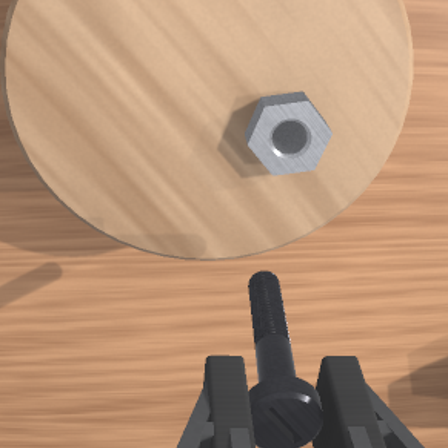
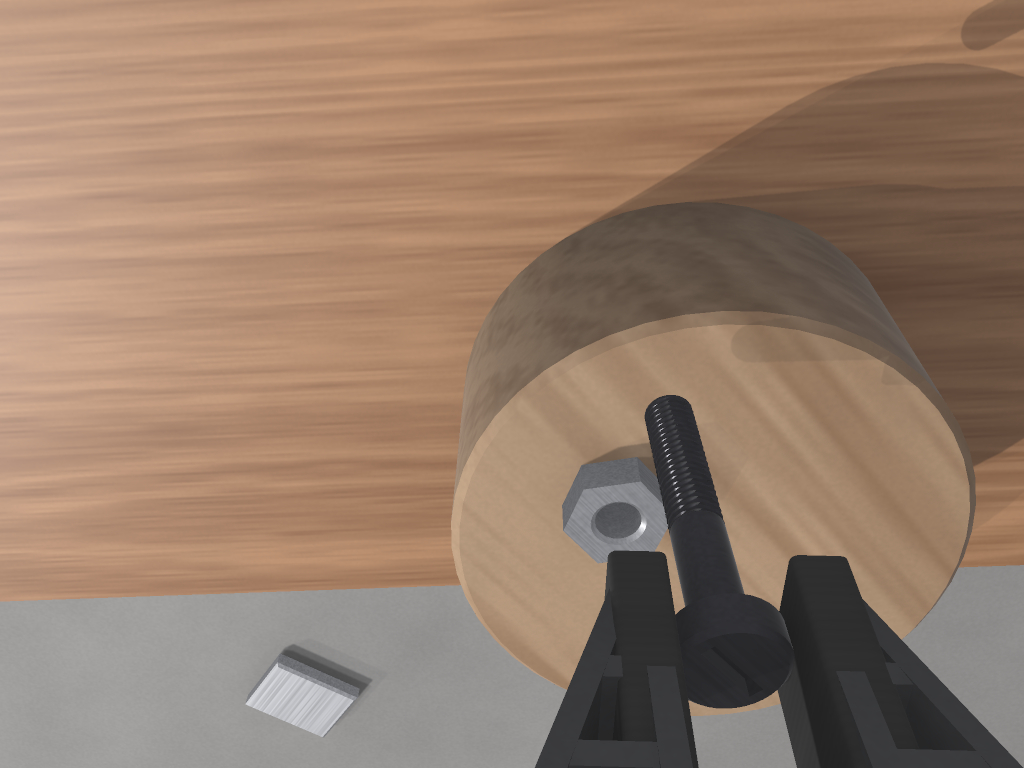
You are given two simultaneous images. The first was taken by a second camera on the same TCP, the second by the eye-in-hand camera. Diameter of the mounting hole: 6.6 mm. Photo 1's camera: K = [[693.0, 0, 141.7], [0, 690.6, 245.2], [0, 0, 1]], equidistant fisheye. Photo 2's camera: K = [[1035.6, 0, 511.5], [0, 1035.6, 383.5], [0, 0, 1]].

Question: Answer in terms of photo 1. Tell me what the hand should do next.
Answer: Tilt the grasped bolt's tail end 3° further from the camera, pivoting on its tip. Move the grasped bolt 12 mm to the right and 22 mm nearer to the camera. Then push it straight in.
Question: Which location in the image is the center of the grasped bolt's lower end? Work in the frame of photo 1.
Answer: (263, 283)
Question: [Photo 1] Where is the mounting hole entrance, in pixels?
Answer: (290, 139)
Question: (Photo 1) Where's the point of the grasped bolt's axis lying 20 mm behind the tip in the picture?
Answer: (272, 346)
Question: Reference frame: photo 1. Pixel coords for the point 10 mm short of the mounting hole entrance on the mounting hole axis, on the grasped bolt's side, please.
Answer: (299, 160)
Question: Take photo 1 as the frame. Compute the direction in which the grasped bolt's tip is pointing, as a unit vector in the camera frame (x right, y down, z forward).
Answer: [0.08, -0.46, 0.89]
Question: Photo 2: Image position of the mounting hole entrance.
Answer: (618, 523)
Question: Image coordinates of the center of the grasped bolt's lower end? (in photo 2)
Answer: (668, 413)
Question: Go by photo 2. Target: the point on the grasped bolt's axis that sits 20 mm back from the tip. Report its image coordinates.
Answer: (696, 526)
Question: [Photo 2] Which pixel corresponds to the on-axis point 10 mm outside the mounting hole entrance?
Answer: (624, 572)
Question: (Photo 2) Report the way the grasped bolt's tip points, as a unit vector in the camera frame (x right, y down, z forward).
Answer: [-0.02, -0.57, 0.82]
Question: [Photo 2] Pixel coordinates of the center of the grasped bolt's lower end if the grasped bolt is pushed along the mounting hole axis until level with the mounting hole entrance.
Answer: (659, 372)
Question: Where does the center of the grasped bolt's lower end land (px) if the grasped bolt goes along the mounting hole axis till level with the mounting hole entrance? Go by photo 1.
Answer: (258, 257)
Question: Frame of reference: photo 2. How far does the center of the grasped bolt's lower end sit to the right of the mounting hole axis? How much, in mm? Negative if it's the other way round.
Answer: 9
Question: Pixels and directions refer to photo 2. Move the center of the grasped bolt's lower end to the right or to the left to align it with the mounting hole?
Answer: left
